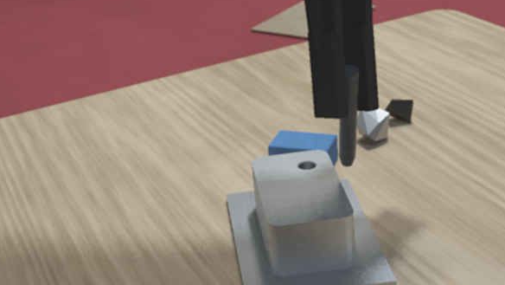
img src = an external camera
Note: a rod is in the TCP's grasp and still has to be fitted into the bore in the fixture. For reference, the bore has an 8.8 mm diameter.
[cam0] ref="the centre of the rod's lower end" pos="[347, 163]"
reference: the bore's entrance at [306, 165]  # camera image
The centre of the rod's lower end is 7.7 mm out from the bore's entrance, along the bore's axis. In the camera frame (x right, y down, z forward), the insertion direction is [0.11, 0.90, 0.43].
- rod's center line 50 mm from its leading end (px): [349, 79]
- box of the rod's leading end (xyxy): [341, 159, 352, 166]
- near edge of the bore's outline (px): [306, 169]
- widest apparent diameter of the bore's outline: 18 px
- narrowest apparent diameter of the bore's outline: 8 px
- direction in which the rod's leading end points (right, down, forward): [0.10, 0.75, 0.65]
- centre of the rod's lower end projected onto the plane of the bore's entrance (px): [347, 177]
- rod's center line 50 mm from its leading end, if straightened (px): [343, 64]
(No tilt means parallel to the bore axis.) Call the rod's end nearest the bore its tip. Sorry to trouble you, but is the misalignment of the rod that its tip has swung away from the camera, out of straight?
Yes
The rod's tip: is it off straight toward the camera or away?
Away, by 15°.
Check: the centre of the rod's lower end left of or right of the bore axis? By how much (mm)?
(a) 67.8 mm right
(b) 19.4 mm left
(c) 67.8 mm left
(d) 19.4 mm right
d
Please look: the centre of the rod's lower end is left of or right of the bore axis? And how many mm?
right, 19.4 mm
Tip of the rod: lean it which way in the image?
Right
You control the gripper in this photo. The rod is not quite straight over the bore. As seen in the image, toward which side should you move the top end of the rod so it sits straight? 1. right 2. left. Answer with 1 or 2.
2
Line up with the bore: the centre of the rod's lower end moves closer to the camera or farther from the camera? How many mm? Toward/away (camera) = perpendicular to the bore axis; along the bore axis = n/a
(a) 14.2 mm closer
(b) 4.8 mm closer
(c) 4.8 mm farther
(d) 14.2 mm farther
d
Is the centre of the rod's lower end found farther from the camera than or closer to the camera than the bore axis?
closer
